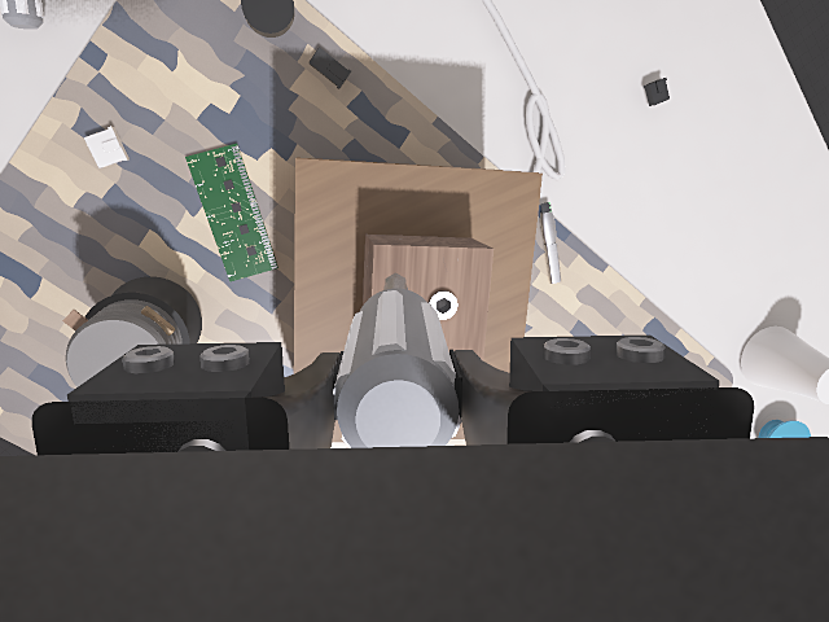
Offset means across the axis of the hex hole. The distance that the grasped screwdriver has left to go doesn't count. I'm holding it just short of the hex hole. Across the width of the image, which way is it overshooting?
To the left.
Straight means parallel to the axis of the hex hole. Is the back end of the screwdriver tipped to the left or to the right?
left
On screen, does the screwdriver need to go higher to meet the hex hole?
No
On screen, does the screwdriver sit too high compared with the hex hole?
Yes
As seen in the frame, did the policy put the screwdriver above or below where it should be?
Above
